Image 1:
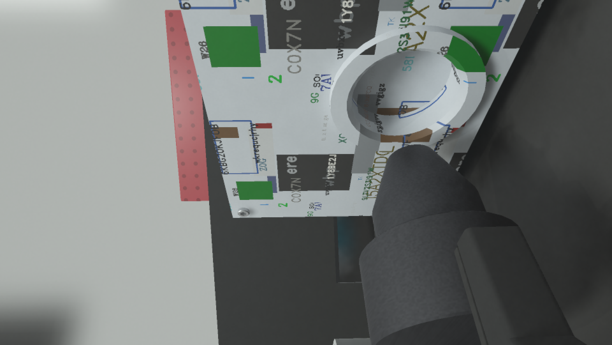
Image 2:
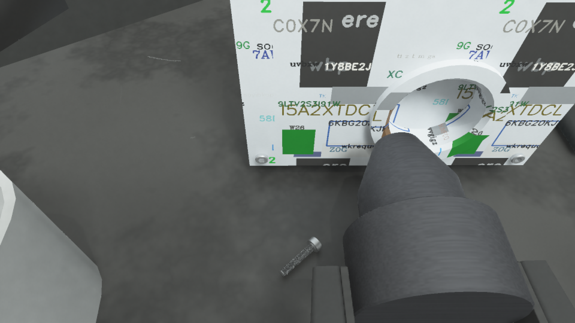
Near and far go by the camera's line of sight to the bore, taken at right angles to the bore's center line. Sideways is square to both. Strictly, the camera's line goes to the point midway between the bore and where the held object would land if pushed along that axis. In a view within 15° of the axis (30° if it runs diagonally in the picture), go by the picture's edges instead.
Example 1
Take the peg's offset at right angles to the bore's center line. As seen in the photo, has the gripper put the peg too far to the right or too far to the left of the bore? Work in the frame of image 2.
It has put it too far to the left.
